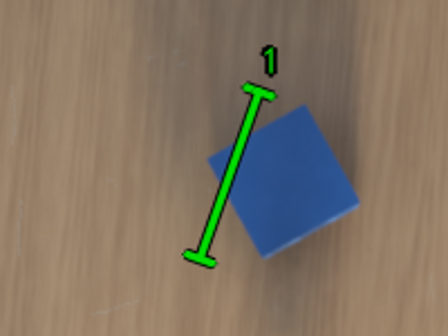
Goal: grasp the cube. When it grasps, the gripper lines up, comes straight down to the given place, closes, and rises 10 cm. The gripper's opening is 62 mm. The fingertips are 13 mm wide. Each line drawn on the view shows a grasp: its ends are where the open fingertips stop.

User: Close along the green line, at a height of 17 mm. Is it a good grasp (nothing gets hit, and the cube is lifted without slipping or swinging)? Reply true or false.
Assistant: false
